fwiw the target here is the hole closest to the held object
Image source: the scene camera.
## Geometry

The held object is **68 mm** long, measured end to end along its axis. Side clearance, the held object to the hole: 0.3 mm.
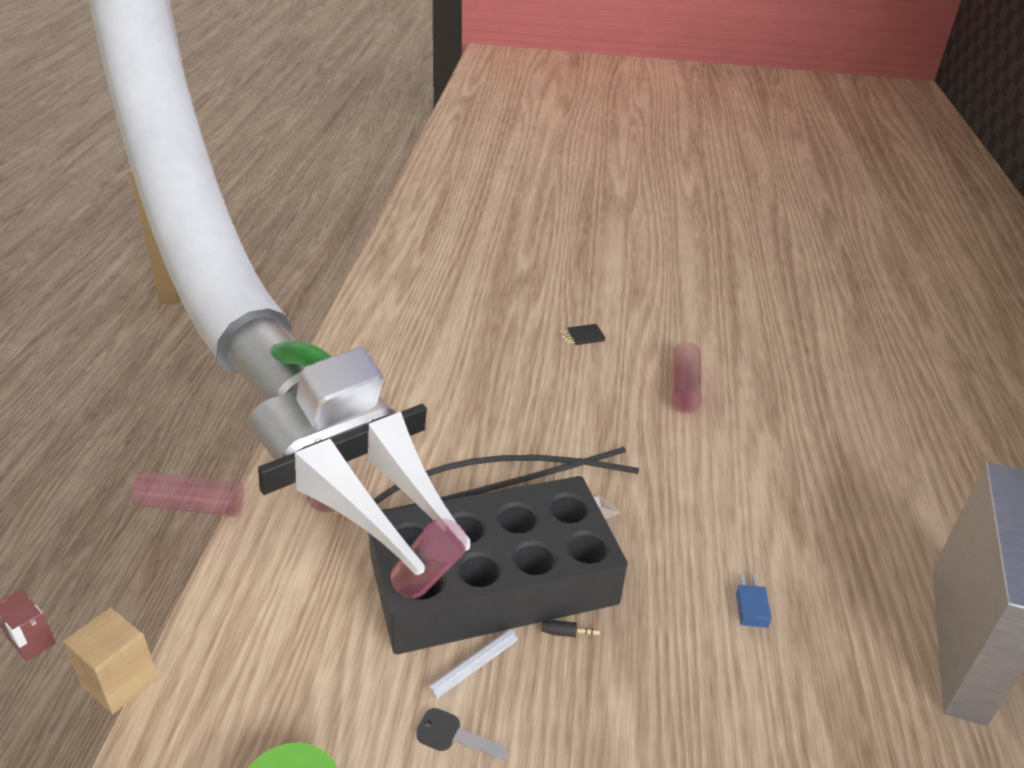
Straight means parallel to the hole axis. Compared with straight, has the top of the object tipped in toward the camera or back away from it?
It has tipped 24 degrees in toward the camera.

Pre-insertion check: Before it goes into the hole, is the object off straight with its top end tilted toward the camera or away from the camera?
Its top end is tilted 24° toward the camera.

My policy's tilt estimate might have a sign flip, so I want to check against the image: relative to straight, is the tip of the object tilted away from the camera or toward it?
The tip is tilted away from the camera.

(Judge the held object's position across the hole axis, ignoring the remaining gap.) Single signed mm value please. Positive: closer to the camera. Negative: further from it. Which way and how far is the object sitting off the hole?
4.7

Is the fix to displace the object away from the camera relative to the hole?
Yes

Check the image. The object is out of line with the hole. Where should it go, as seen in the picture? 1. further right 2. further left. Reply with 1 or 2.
1

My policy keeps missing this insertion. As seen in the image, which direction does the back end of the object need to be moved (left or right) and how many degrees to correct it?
Left, 16 degrees

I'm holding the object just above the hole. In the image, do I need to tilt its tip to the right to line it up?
Yes
